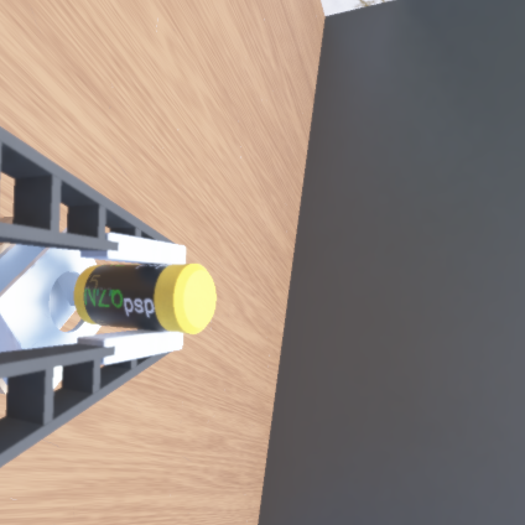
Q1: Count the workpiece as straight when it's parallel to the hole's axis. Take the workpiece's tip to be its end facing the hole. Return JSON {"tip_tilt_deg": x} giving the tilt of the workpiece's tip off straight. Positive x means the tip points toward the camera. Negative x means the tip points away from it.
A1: {"tip_tilt_deg": -7}
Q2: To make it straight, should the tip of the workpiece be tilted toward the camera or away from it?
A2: The tip should be tilted 7° toward the camera.
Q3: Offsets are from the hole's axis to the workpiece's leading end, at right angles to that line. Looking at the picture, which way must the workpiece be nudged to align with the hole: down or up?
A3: Down
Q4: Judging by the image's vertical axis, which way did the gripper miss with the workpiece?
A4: Up
